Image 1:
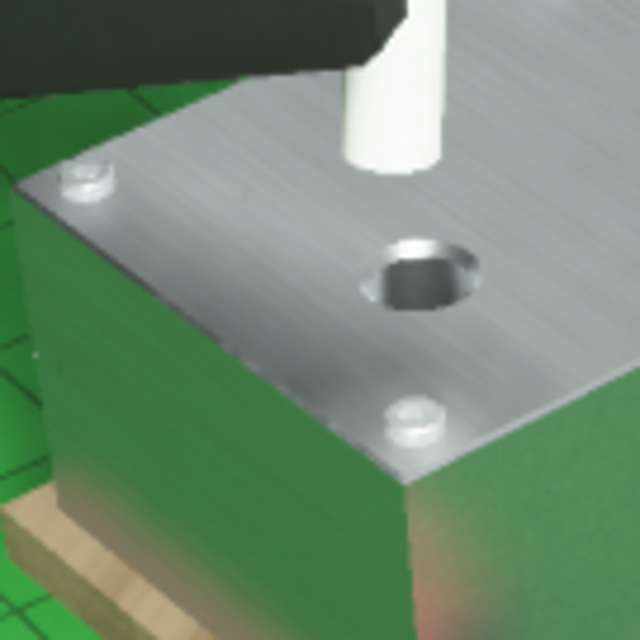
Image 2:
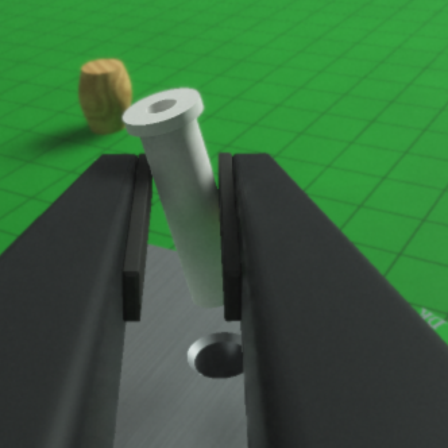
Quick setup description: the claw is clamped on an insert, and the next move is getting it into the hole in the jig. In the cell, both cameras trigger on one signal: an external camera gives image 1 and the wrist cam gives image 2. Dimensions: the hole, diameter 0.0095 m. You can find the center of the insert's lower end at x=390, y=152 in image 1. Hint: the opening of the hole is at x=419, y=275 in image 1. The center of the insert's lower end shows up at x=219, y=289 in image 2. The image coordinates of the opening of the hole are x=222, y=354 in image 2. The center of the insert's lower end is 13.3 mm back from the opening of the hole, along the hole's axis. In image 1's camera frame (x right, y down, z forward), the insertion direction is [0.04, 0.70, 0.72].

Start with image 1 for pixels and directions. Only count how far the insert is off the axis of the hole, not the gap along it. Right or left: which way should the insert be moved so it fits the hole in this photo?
right
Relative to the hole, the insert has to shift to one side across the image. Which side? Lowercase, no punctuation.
right
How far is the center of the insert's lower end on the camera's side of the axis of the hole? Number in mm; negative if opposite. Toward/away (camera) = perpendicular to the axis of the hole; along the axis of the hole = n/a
-0.4
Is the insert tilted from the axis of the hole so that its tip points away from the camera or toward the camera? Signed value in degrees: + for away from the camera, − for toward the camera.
-10
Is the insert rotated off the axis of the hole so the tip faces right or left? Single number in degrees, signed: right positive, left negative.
-6
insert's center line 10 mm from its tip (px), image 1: x=393, y=47
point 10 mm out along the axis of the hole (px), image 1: x=412, y=184
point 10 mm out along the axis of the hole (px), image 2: x=217, y=301
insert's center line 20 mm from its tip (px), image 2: x=184, y=179
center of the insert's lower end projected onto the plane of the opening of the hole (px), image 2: x=225, y=361
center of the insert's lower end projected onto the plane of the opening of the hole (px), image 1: x=400, y=274
